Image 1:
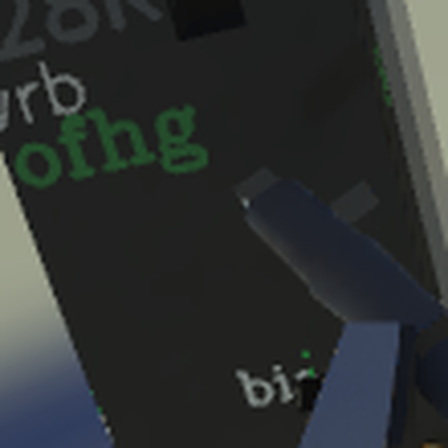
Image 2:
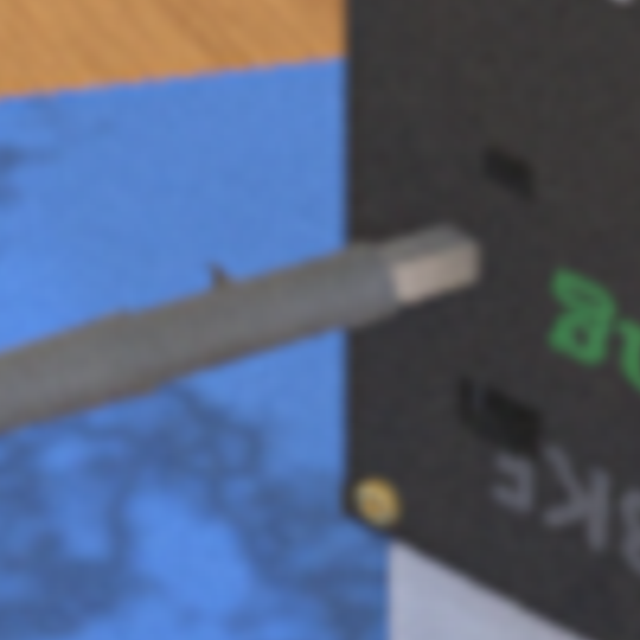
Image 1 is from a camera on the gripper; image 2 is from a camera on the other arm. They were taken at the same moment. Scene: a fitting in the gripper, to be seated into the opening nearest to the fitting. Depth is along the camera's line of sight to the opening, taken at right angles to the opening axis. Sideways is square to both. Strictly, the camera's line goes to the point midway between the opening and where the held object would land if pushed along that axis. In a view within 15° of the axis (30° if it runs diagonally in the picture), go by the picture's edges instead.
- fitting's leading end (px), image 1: (254, 186)
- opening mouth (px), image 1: (265, 211)
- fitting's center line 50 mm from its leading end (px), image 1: (409, 327)
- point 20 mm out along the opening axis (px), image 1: (247, 280)
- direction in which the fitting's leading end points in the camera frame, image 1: [-0.42, -0.37, 0.83]
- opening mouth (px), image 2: (508, 173)
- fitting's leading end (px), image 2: (465, 250)
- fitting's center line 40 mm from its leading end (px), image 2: (53, 377)
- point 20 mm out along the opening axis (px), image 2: (373, 284)
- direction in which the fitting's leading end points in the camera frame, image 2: [0.90, -0.26, 0.36]
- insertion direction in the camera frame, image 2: [0.61, -0.47, 0.64]
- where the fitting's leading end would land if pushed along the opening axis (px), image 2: (498, 222)
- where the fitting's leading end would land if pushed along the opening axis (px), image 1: (259, 170)
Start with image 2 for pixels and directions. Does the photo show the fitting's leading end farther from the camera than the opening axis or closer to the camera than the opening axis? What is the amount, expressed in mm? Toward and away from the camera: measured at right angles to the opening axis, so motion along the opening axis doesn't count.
farther, 5 mm
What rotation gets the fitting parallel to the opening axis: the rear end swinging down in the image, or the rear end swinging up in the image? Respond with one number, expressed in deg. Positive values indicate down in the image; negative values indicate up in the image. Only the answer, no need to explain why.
+21
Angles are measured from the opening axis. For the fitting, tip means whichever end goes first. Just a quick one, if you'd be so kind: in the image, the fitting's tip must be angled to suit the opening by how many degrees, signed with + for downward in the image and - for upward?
-21°
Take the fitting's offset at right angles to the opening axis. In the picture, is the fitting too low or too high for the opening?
It's too low in the picture.
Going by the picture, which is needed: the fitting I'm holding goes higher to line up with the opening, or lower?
higher
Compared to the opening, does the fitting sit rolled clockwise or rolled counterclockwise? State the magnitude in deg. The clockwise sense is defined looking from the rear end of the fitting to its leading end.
Can't tell exactly from this view: somewhere between 7 degrees counterclockwise and 36 degrees counterclockwise. A closer look or another angle would help.
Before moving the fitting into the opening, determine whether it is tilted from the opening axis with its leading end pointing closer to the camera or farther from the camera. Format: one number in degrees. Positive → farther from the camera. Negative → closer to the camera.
-15
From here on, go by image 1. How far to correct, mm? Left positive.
-2 mm
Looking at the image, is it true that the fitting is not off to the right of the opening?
Yes
